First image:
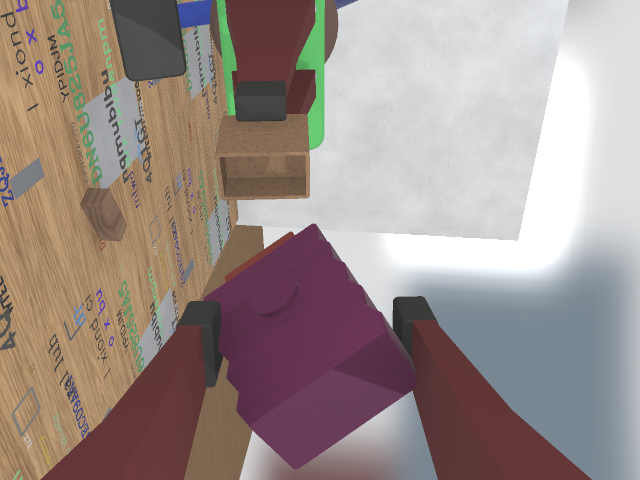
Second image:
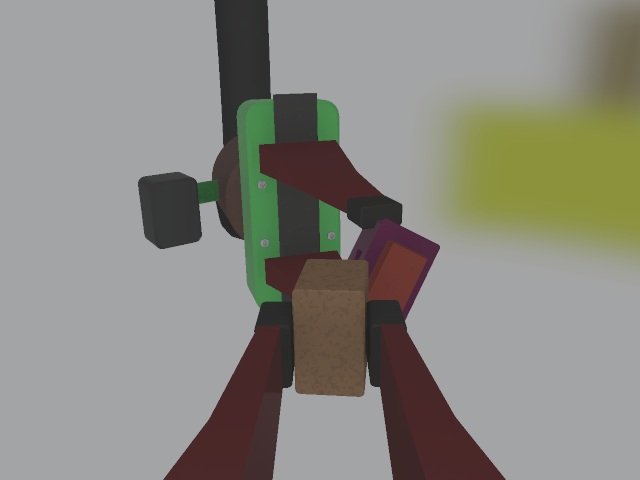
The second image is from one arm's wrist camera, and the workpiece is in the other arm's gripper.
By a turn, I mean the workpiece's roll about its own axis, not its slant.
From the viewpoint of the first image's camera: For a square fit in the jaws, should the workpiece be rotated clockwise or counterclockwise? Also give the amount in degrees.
Clockwise, 29°
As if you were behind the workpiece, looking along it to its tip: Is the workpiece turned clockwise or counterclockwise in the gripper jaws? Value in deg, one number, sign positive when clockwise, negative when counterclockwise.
-29
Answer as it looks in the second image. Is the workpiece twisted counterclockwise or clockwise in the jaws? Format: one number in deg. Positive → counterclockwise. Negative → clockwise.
-29
